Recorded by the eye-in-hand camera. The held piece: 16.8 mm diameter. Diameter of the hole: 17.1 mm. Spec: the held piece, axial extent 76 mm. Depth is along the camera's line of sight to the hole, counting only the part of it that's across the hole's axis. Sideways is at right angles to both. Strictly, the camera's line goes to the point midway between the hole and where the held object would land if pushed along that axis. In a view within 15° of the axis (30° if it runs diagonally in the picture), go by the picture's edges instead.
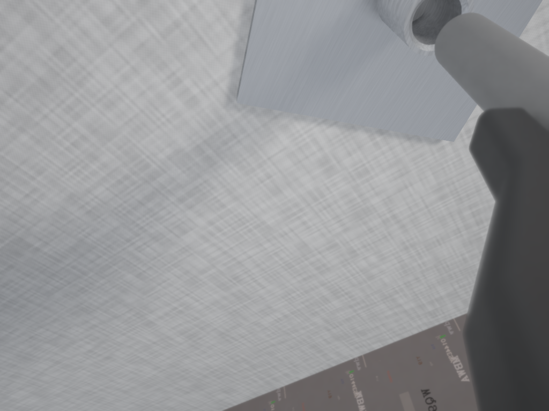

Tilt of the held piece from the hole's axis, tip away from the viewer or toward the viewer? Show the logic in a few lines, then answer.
If it were straight, the held piece would be seen about 35° from end-on
It's seen about 29° from end-on
Its rear end leans 35 - 29 = 6° toward the viewer, so its tip points away from the viewer
So: away
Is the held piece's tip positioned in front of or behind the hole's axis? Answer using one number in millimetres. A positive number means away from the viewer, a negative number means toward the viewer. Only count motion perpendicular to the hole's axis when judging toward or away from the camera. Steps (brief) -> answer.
Tip at (462, 42), hole at (438, 20)
Gap along the axis ≈ 18.2 mm
Pushed straight in, it lands at (438, 23)
Its miss has a component of 1.5 px away from the viewer
Scale that way ≈ 2.52 px/mm
Offset = 1.5 / 2.52 = 0.6 mm
So: 0.6
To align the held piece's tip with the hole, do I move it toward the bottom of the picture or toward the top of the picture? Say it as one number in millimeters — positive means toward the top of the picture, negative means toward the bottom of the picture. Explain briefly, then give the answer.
Tip at (462, 42), hole at (438, 20)
Gap along the axis ≈ 18.2 mm
Pushed straight in, it lands at (438, 23)
Its miss has a component of 2.8 px toward the bottom of the picture
Scale that way ≈ 3.47 px/mm
Offset = 2.8 / 3.47 = 0.8 mm
So: 0.8
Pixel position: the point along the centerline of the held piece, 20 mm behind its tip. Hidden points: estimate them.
(490, 65)
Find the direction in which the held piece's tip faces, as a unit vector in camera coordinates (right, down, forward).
[0.01, -0.63, 0.77]
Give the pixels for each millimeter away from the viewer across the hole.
2.5
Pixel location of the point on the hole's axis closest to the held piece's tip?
(463, 39)
